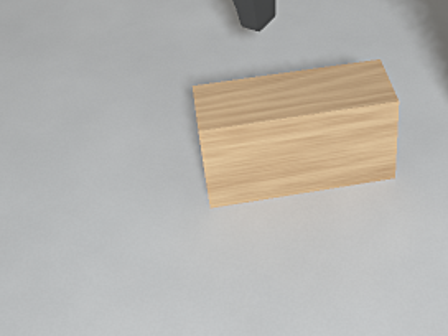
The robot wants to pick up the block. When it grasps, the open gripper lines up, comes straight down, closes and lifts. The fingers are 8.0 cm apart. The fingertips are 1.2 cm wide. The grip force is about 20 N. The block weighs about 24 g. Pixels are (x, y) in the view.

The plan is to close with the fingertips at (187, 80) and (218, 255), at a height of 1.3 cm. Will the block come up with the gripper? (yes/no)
yes
